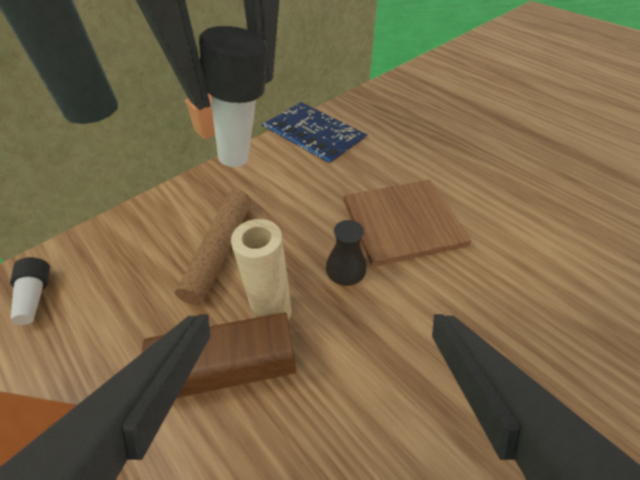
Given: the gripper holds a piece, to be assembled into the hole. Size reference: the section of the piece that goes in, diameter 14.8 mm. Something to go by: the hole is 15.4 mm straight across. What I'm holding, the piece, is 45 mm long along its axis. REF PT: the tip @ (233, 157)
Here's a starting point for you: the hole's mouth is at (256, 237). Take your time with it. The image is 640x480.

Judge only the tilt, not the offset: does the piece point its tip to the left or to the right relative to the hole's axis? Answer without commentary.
Left
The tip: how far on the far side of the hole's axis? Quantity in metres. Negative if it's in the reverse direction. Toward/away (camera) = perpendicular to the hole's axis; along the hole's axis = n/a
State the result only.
-0.0041
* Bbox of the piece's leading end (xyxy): [218, 149, 247, 166]
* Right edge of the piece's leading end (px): (247, 157)
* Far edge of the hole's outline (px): (254, 226)
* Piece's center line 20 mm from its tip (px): (233, 111)
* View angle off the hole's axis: 42°
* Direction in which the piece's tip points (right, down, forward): [-0.18, 0.66, 0.73]
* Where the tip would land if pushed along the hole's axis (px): (253, 244)
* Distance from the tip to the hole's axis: 0.0048 m
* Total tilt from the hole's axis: 11°
